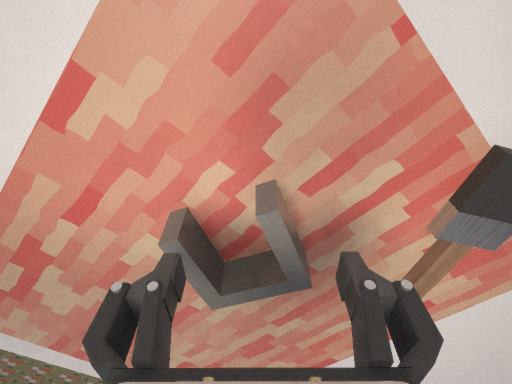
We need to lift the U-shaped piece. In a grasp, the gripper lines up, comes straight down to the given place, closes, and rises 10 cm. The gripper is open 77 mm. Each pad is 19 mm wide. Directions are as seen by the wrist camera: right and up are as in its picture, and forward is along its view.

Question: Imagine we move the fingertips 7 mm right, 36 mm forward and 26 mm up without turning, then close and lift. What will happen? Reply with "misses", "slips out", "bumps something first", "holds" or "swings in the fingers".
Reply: holds
